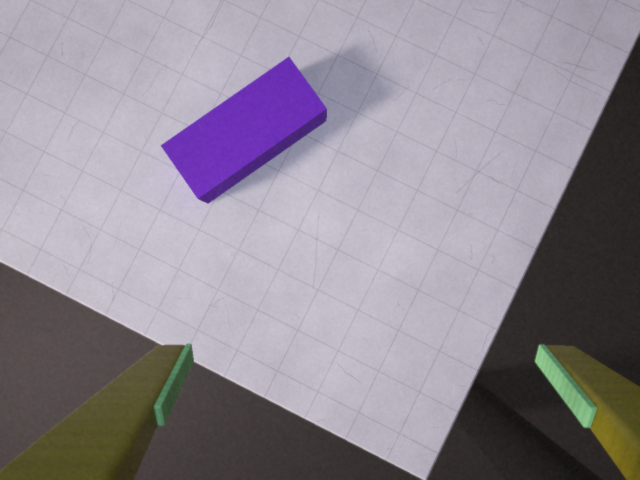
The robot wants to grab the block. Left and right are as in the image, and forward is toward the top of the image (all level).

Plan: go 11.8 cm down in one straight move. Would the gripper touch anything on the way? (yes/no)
no
